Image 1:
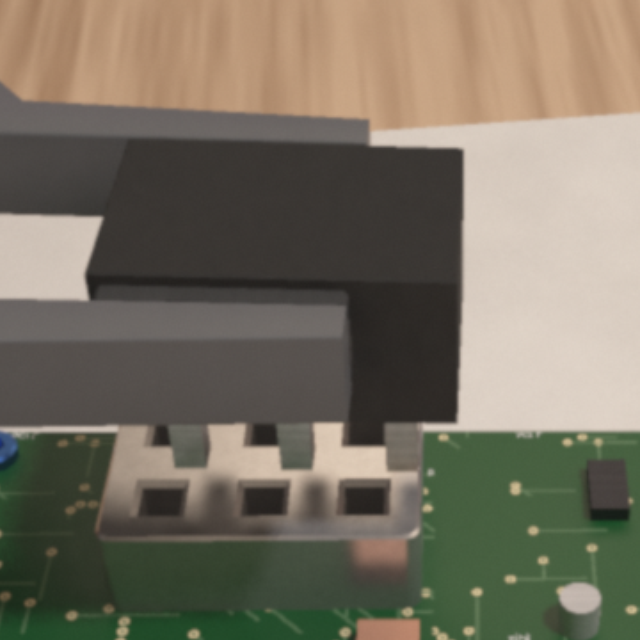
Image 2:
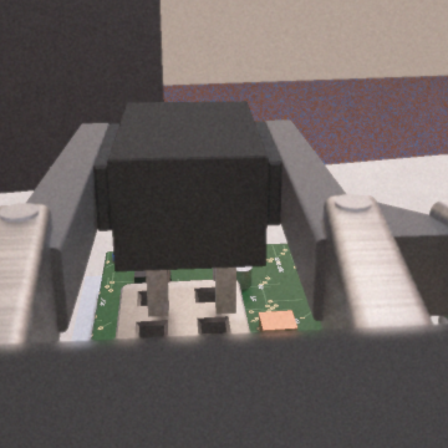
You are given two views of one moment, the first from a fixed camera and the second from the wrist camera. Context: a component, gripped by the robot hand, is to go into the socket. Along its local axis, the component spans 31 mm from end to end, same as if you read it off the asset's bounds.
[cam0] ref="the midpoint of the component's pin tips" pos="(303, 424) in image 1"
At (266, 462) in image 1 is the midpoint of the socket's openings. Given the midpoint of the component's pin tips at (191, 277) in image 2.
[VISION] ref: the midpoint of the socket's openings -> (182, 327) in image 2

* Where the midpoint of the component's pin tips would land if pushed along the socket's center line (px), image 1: (307, 474)
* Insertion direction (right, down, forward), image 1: [-0.06, 0.74, 0.67]
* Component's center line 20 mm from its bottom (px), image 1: (292, 289)
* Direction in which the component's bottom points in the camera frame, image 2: [-0.01, 0.94, 0.34]
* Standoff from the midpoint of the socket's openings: 8.1 mm
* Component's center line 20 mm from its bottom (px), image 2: (189, 182)
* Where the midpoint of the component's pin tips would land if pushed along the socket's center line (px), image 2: (192, 313)

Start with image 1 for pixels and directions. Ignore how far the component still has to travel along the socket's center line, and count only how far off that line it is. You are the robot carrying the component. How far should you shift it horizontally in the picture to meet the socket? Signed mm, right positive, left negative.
-4.7 mm

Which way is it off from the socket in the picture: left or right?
Right
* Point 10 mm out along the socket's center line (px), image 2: (181, 281)

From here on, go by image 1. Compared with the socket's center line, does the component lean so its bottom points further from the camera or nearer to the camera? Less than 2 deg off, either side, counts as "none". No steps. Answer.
none
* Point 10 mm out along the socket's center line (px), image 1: (260, 400)

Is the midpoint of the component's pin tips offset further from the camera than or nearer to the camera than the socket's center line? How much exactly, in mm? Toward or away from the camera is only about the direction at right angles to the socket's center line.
2.7 mm nearer

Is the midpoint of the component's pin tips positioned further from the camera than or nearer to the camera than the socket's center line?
Nearer

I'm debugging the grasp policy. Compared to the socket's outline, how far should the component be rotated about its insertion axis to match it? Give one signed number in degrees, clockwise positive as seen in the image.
-2°

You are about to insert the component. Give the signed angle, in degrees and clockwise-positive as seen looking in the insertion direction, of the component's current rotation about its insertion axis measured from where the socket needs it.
+2°
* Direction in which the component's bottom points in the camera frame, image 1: [-0.06, 0.74, 0.67]
